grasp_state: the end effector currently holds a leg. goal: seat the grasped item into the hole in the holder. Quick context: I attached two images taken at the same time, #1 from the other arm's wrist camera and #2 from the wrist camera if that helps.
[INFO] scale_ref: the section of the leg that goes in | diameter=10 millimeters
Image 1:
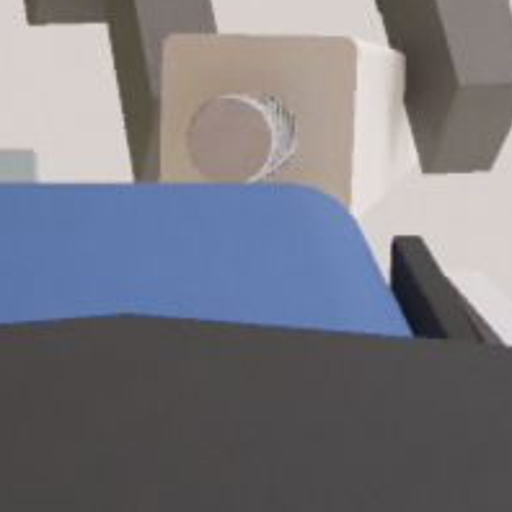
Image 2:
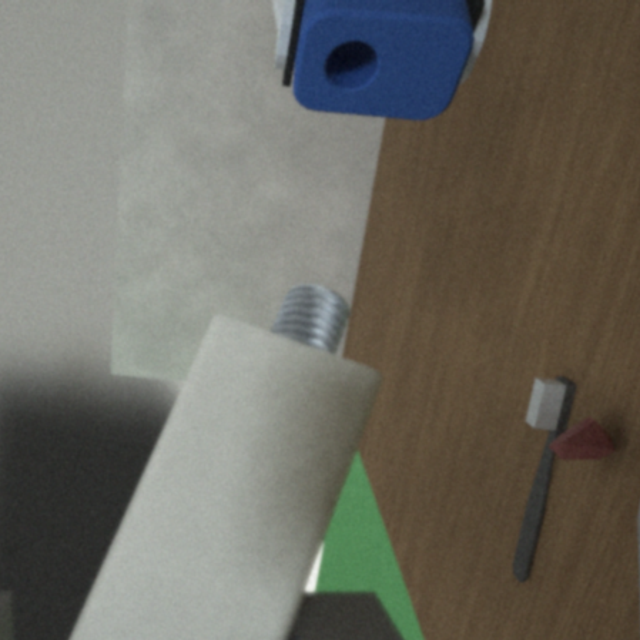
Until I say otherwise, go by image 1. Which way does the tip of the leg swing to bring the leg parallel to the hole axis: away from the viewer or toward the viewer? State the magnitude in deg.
11° away
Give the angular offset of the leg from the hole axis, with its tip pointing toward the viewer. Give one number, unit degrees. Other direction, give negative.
11
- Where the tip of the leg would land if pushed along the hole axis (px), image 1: x=280, y=330
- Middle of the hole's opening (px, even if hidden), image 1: x=205, y=334
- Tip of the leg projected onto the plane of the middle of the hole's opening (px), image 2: x=326, y=63
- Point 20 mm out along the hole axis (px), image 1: x=196, y=261
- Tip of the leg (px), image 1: x=230, y=141
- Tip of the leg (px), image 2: x=318, y=303
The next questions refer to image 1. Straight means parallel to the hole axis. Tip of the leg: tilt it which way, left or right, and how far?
13° to the right
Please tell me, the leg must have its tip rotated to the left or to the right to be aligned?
To the right.
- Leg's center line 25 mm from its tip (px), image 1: x=273, y=131
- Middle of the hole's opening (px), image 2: x=351, y=66
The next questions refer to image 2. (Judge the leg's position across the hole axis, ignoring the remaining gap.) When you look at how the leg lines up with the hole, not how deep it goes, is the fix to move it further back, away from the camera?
Yes
